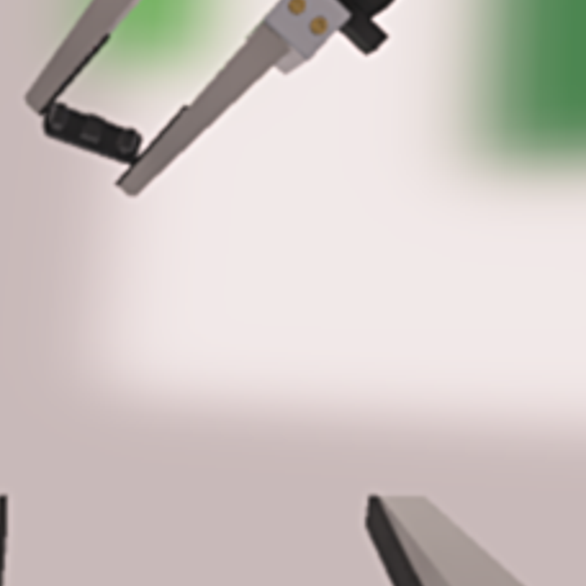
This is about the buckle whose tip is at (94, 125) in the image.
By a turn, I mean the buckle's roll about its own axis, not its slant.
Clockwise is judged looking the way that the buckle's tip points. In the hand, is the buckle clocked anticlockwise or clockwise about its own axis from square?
Clockwise
